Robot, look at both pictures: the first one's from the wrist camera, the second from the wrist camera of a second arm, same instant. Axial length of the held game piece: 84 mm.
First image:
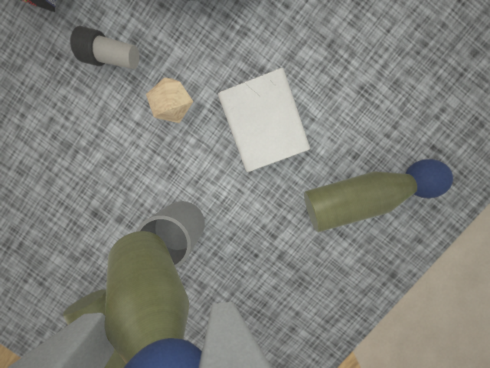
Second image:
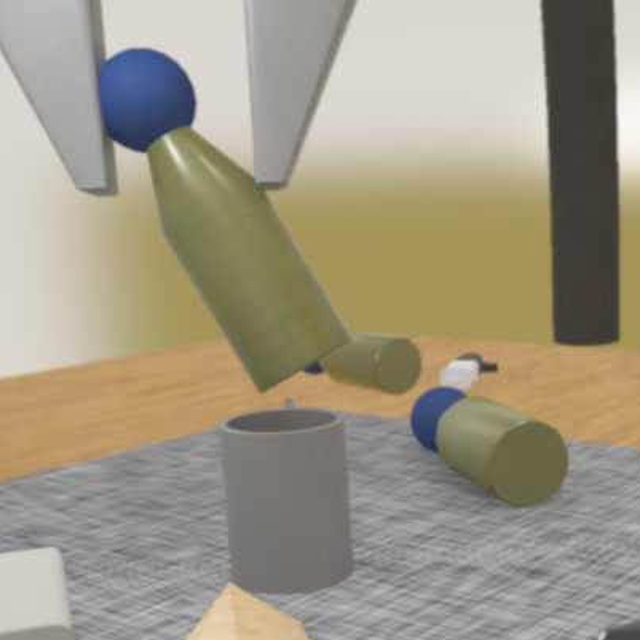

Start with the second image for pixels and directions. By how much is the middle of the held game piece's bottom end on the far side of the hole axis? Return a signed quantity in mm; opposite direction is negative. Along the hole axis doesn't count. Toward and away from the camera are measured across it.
0.8
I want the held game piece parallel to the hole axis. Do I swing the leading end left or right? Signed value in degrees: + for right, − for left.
-28
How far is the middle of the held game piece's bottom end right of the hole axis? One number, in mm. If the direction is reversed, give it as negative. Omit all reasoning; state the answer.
7.0
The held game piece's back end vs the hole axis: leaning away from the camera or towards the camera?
Away
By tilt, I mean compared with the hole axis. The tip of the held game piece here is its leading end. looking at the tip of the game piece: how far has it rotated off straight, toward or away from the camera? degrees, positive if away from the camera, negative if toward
-10°
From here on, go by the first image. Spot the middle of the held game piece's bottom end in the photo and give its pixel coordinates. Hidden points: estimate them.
(138,256)
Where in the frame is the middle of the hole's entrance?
(162,243)
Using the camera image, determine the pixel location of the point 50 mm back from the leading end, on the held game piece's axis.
(152,329)
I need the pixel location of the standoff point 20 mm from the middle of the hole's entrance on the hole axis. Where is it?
(146,259)
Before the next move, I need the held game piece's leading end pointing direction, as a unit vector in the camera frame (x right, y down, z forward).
[-0.45, -0.20, 0.87]
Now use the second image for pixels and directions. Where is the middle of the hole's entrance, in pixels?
(281,420)
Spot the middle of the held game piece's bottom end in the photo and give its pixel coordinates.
(306,366)
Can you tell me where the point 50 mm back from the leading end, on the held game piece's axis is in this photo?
(196,185)
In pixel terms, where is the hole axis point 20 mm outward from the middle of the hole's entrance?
(275,339)
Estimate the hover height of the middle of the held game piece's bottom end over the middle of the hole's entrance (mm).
12.8 mm
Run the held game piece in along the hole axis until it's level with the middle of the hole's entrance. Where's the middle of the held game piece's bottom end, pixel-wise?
(310,418)
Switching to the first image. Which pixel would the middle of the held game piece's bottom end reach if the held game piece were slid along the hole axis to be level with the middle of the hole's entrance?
(149,246)
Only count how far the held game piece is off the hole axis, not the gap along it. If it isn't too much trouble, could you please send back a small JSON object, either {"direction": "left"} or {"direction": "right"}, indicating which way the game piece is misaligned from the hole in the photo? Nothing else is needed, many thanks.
{"direction": "left"}
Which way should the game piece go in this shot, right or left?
It should go right.
